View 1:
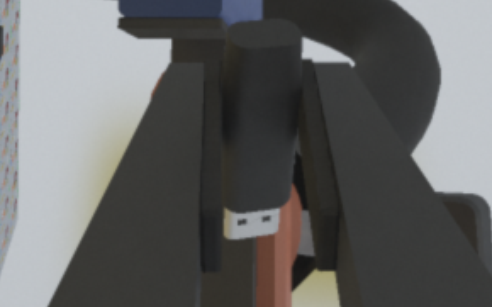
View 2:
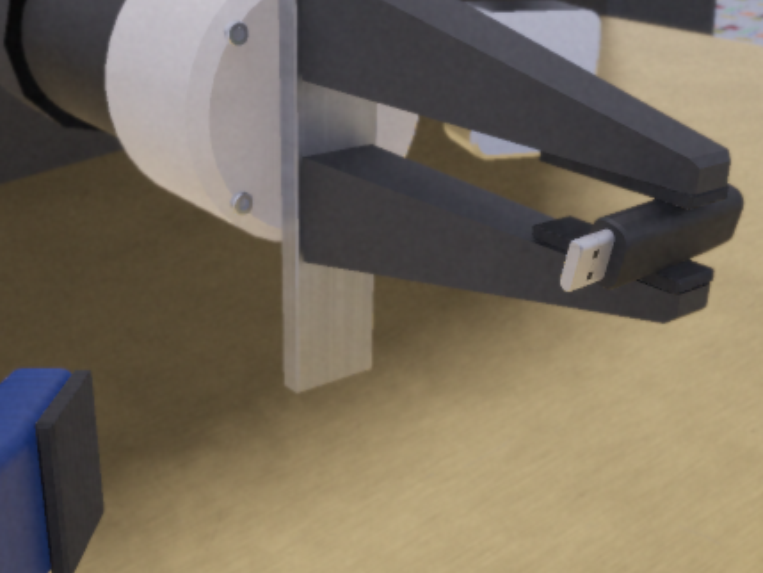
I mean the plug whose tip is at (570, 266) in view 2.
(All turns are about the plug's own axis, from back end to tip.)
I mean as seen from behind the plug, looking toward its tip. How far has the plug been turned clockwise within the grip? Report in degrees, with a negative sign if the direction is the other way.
-12
